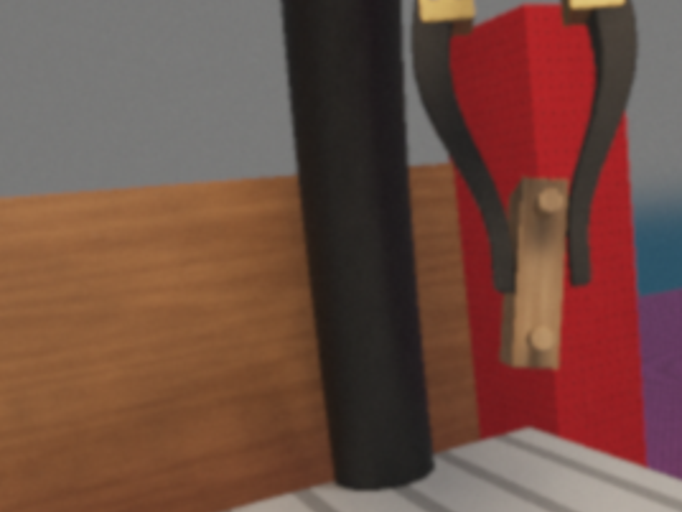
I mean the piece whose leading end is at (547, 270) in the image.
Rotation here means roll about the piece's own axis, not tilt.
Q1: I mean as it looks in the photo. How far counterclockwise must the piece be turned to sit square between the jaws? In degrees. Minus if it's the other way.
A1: 8.6
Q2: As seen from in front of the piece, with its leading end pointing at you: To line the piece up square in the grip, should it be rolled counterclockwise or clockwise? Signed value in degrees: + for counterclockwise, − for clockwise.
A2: 8.6
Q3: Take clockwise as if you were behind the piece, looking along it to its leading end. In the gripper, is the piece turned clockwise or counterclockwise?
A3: counterclockwise
